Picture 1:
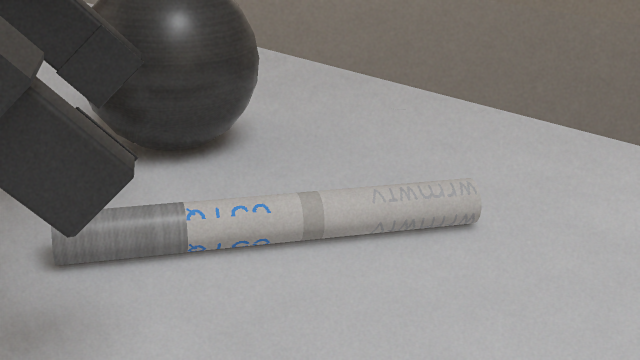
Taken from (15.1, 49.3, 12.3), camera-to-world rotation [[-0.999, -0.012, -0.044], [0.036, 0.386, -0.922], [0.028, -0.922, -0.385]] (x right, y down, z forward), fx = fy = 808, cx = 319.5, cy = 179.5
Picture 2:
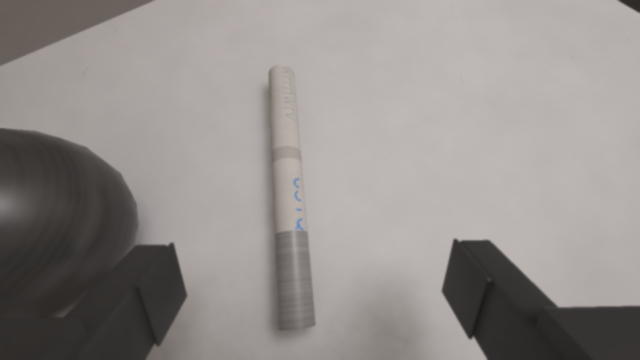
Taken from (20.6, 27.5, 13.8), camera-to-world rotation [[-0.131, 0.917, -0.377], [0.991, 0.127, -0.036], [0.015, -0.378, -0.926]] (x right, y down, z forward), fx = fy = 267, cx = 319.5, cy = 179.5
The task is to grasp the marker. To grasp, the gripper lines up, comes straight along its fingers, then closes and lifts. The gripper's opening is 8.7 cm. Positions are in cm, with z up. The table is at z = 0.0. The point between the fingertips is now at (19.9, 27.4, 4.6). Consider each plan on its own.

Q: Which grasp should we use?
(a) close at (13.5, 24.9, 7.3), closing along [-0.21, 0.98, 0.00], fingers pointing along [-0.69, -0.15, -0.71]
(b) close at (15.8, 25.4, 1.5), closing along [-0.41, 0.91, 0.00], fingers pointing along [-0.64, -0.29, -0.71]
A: (b)

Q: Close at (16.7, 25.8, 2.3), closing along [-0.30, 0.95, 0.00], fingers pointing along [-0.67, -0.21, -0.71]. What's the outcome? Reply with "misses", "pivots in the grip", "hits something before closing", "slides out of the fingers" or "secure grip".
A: slides out of the fingers

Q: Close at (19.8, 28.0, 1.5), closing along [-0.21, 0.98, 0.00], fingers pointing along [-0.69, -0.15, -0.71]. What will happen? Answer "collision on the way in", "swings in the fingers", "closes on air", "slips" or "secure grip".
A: secure grip

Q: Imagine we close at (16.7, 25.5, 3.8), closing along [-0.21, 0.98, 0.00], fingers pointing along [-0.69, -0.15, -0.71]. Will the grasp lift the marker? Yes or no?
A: No
